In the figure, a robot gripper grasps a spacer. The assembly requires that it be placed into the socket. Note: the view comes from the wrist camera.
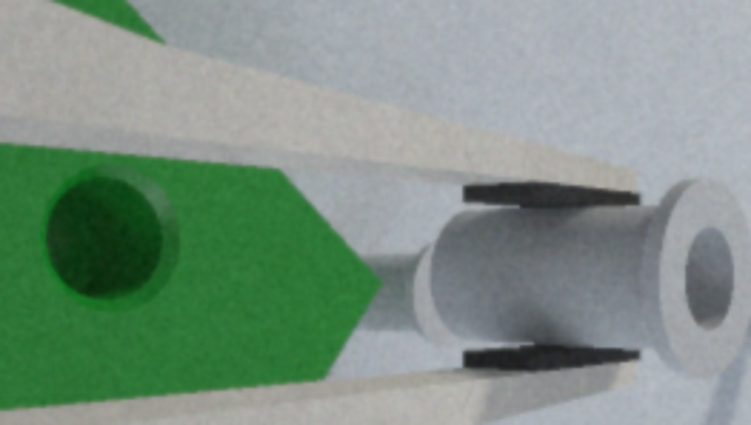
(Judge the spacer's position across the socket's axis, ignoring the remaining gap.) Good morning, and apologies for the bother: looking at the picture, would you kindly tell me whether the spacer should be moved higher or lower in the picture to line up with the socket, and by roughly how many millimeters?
Higher, by 5 mm

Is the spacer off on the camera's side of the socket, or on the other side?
the other side

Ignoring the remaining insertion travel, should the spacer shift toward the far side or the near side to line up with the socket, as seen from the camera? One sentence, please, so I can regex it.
It should shift toward the near side.

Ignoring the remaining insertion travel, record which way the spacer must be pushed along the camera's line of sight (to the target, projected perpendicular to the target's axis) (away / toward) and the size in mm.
Toward, 4 mm

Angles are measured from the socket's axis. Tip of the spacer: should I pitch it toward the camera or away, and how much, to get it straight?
Away, 2°
